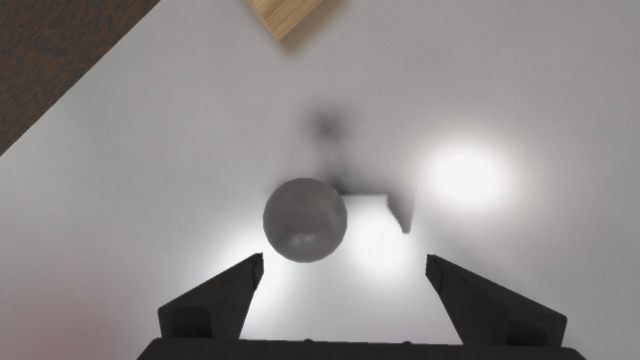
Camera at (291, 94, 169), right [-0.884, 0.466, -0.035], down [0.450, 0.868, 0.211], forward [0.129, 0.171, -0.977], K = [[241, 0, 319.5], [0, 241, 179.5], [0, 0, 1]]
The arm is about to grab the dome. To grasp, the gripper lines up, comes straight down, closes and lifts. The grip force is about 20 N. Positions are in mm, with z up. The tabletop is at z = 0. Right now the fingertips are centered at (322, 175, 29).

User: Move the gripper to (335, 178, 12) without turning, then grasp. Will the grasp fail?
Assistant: Yes
